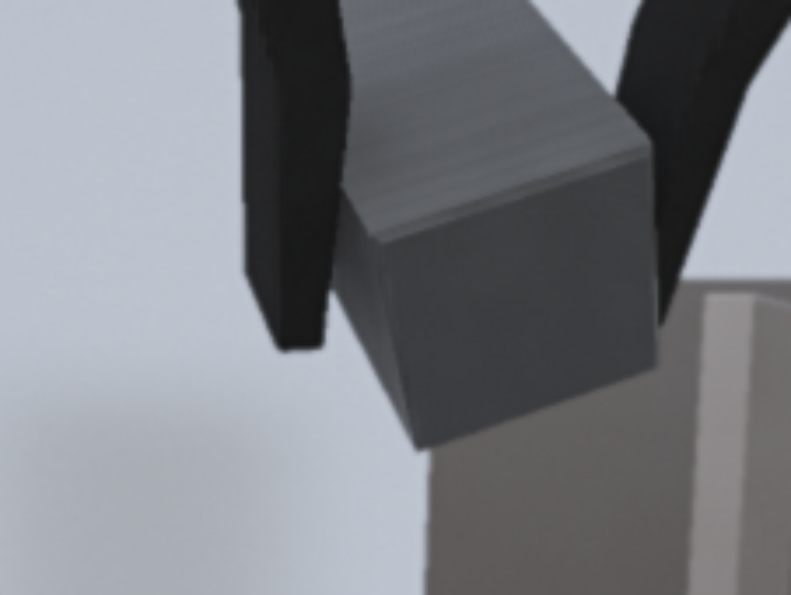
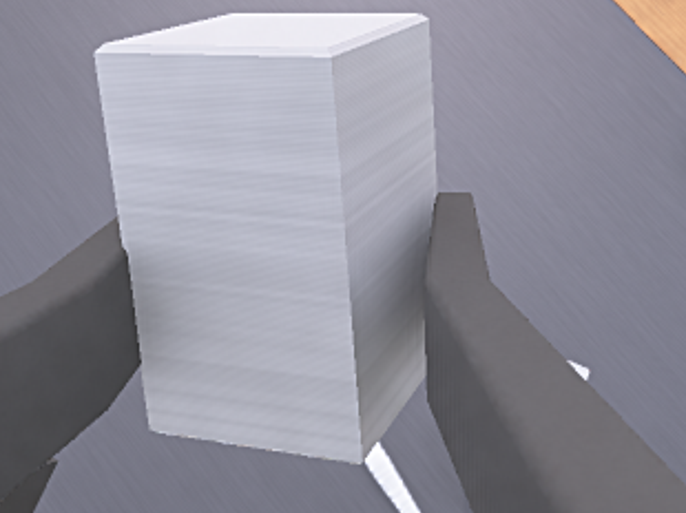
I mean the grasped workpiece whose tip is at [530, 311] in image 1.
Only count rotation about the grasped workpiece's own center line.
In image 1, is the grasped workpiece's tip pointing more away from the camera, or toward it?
toward
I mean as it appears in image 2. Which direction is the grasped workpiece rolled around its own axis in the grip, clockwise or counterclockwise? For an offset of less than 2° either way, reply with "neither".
clockwise
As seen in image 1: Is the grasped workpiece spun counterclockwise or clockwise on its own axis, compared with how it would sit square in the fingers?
counterclockwise
